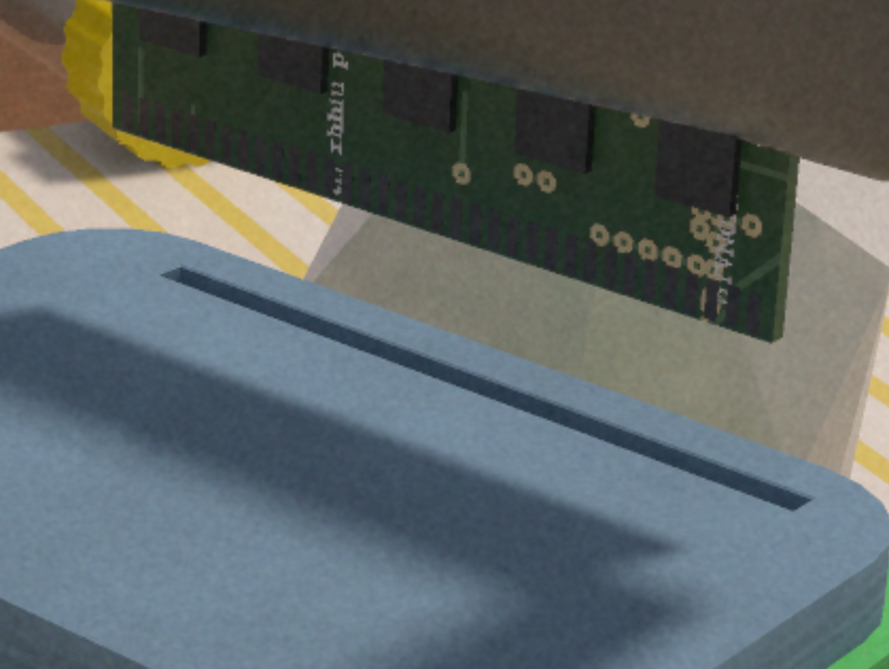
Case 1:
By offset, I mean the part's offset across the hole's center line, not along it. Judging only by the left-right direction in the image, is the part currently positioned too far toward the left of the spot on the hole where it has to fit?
Yes

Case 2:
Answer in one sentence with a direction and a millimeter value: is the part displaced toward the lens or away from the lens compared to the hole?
It is displaced 6.7 mm toward the lens.
